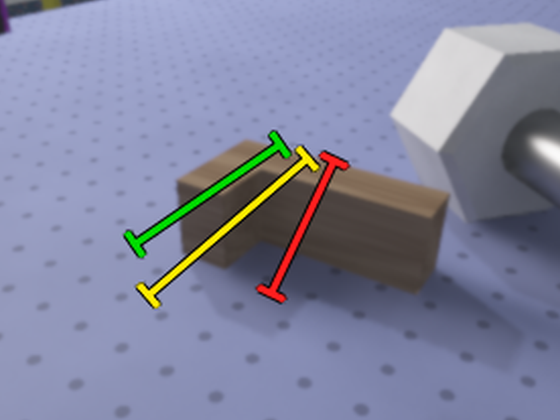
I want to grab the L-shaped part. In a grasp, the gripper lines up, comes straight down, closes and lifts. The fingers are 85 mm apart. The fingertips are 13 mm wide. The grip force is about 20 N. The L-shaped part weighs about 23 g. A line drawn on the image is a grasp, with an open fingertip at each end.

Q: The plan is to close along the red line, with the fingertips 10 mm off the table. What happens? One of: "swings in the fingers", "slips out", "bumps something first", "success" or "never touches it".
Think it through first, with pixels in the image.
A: Open fingertips: [271, 293] and [334, 160]
Way in: clear.
The fingers overlap it by 16 mm from their tips.
Width at the pads: 20 mm
Once gripped, the pads press on it head-on.
Weight: about 23 g
Center of mass: [301, 211], 4 mm horizontally from the middle of where it's gripped
The pads can hold that.
Answer: success
